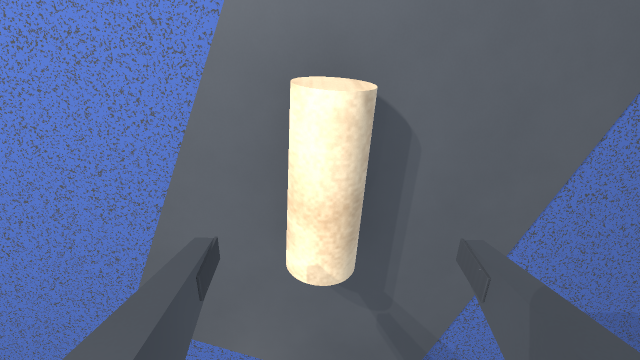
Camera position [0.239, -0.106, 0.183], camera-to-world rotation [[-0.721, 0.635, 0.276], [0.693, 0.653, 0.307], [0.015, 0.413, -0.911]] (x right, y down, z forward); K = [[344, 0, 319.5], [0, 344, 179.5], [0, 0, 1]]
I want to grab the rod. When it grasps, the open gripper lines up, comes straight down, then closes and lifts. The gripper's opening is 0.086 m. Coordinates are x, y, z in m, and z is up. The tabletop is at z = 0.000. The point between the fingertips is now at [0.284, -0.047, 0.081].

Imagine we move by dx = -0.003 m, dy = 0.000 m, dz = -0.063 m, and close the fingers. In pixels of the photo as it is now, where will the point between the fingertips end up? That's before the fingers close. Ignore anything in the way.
[335, 173]

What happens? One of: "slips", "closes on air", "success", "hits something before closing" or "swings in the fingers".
success
